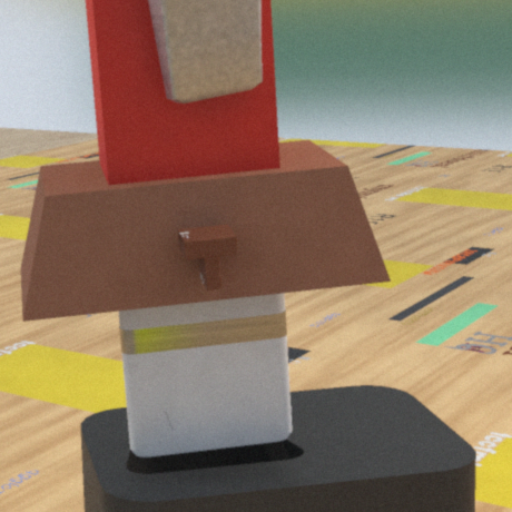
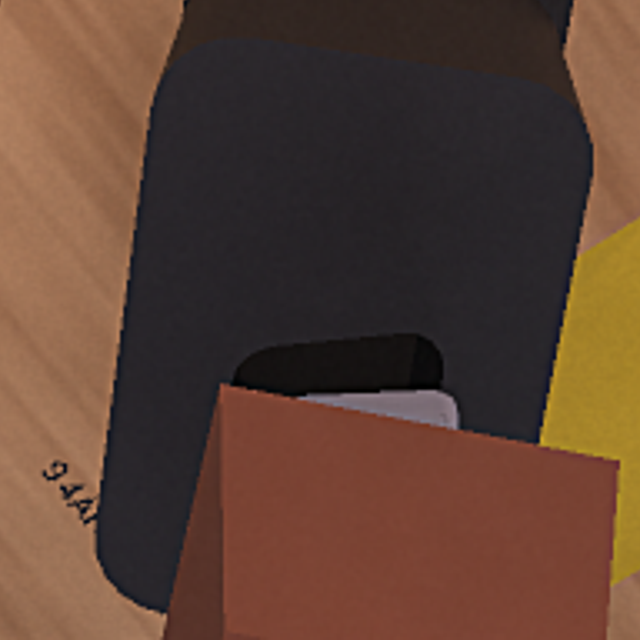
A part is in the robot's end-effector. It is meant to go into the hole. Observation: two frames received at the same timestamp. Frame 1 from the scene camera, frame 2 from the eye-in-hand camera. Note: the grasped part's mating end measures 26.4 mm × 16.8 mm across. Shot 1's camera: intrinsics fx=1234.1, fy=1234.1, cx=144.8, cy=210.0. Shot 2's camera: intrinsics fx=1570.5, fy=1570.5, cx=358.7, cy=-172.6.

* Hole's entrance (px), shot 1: (206, 444)
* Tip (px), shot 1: (205, 430)
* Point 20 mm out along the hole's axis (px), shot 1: (203, 329)
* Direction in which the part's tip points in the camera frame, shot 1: [0.08, 0.97, 0.22]
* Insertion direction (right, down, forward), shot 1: [0.03, 0.98, 0.19]
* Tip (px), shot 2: (343, 489)
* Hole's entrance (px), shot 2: (324, 459)
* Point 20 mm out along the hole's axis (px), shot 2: (315, 603)
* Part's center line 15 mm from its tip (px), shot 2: (342, 606)
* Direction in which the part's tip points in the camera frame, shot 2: [0.00, -0.27, 0.96]
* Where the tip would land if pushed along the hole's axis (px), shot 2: (344, 467)
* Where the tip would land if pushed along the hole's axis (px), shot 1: (206, 449)
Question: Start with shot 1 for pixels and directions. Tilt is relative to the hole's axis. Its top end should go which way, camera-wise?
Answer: Away from the camera.
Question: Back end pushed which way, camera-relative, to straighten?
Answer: Away from the camera.
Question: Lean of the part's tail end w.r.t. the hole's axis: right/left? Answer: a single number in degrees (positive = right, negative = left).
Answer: -3
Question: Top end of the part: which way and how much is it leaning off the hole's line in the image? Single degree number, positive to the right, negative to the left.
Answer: -3°
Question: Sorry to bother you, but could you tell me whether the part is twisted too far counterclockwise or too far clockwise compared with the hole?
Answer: Clockwise
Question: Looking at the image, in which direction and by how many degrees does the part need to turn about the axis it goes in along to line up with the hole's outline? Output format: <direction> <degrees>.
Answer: counterclockwise 4
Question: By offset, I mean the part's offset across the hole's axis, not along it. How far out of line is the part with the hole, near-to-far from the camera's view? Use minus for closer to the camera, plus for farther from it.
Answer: -2.2 mm
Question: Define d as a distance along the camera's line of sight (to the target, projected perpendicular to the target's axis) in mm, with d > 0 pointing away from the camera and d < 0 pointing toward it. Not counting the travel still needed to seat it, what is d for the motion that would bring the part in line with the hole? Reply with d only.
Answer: 2.2
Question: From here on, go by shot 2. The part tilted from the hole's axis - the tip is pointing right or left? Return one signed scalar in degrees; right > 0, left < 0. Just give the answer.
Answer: -1
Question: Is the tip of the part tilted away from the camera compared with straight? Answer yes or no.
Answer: no
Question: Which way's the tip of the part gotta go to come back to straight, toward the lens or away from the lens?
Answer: Away
